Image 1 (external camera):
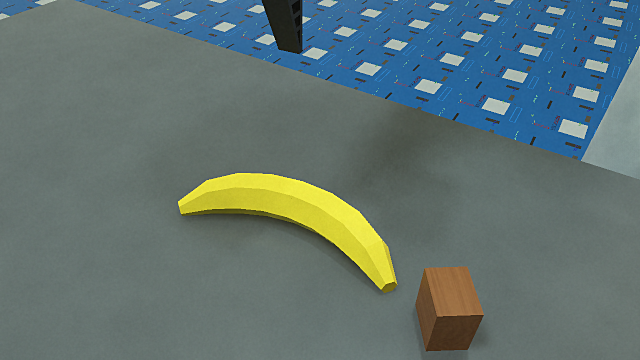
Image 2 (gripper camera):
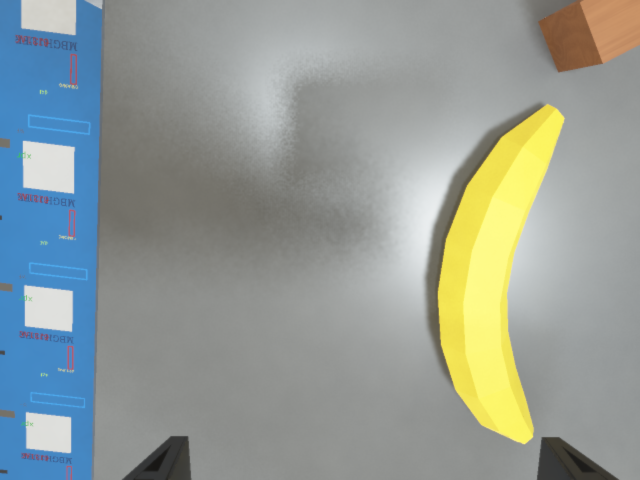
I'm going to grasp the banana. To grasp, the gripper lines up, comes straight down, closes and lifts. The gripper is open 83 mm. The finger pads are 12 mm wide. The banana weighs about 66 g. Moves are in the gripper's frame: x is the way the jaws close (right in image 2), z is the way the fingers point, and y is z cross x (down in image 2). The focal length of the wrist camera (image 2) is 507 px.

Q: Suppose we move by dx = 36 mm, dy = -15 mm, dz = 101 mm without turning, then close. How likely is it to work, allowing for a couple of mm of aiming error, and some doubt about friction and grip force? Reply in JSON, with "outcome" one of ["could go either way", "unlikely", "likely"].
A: {"outcome": "could go either way"}
